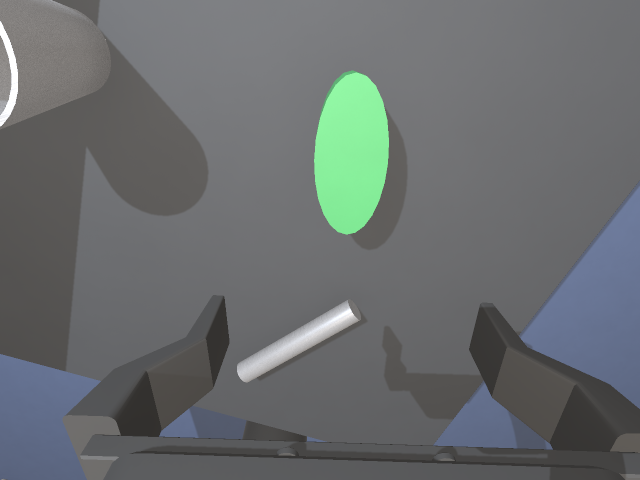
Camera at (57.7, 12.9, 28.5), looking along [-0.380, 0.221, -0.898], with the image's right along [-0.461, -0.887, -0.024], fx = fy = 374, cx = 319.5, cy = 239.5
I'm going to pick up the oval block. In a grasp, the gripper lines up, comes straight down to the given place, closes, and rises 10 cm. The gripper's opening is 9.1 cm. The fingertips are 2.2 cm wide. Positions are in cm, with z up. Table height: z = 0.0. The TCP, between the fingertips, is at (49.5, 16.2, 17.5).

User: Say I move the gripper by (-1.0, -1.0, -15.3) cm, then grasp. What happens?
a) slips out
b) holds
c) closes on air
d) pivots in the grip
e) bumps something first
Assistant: b
